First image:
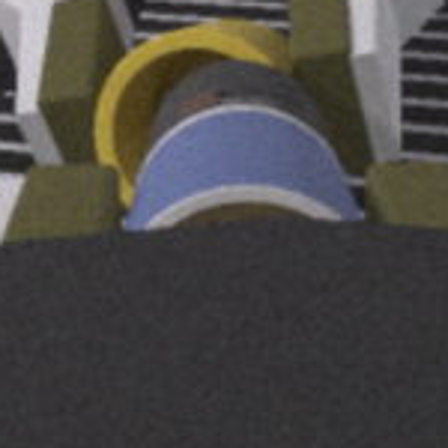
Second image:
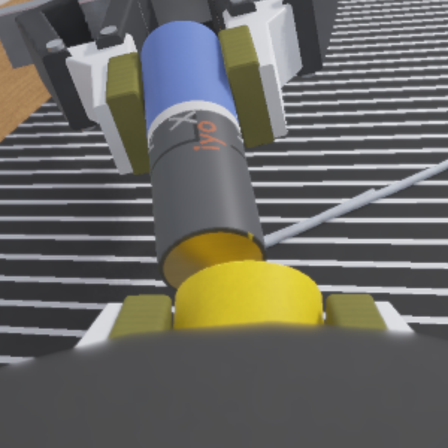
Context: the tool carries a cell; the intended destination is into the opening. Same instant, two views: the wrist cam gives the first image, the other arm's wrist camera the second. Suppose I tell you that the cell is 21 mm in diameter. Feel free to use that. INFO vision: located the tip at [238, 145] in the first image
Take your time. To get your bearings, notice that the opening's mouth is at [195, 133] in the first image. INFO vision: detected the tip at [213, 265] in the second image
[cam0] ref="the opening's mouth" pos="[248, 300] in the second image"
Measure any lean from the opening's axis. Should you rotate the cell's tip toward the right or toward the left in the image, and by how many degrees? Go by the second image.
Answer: Toward the left, 8°

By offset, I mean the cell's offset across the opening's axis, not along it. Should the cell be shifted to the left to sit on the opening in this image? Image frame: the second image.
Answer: No

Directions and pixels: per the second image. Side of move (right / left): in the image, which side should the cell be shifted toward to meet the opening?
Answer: Right

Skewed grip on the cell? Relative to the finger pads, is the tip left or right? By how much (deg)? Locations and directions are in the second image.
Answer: 0°

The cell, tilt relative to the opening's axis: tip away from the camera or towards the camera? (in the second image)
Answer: towards

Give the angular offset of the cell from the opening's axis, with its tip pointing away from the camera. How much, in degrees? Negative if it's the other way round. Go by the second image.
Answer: -5

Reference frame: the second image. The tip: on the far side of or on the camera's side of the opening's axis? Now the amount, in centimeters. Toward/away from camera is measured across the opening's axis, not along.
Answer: far side, 0.17 cm

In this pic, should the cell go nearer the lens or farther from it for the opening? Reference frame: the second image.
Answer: Nearer
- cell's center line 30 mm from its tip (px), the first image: [241, 202]
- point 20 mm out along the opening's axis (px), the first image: [164, 154]
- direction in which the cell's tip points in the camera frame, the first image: [-0.03, -0.07, 1.00]
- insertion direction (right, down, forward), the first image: [0.12, -0.01, 0.99]
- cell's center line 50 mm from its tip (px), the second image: [189, 102]
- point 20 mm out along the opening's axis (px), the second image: [247, 212]
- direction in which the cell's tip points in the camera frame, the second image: [0.16, 0.70, -0.70]
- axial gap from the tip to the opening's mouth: 0.85 cm
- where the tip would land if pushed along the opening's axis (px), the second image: [212, 304]
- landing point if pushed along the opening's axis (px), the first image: [248, 136]
